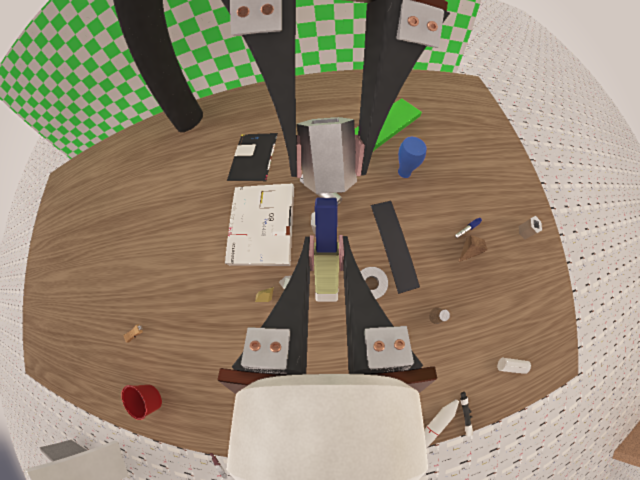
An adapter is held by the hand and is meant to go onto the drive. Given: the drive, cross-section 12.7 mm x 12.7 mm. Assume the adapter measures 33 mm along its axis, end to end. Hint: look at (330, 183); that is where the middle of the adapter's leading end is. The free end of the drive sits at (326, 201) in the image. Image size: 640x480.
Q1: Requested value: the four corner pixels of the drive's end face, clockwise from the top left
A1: (317, 197), (335, 197), (335, 205), (316, 205)
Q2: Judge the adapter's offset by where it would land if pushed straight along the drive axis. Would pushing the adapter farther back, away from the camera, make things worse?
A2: No
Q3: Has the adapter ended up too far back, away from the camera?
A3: No
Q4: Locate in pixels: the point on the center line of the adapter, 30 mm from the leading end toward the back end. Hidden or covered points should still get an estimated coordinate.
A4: (325, 127)
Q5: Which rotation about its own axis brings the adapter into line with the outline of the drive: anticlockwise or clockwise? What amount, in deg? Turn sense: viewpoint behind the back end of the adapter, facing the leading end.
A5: 0°
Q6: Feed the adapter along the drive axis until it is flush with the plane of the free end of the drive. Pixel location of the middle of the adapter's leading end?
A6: (330, 205)
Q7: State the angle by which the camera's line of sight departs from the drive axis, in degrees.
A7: 64°
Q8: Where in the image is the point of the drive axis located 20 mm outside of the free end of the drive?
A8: (325, 167)
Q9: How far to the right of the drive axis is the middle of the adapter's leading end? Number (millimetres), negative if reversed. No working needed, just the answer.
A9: +2.4
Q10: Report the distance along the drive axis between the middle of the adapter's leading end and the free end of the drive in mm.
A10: 12.8 mm
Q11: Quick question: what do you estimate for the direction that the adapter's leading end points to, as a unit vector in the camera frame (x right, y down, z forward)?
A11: [0.09, 0.82, 0.57]
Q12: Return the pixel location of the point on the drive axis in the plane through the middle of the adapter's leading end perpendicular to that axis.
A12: (325, 180)
